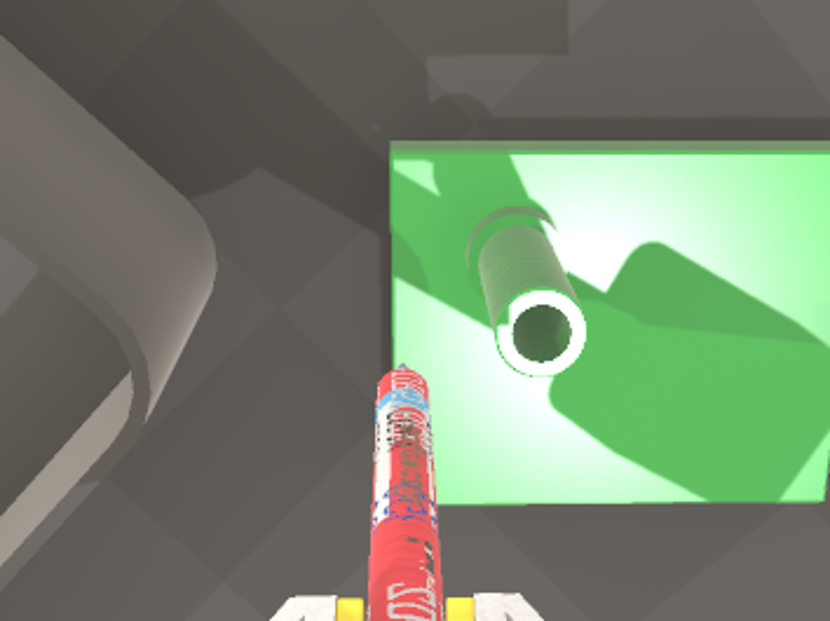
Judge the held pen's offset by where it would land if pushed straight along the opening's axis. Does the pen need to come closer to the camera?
Yes.
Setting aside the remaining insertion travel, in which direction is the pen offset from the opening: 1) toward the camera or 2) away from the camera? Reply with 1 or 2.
2
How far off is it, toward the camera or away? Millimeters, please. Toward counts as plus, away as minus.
-0.7 mm
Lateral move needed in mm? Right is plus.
21.3 mm
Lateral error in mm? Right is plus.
-21.3 mm
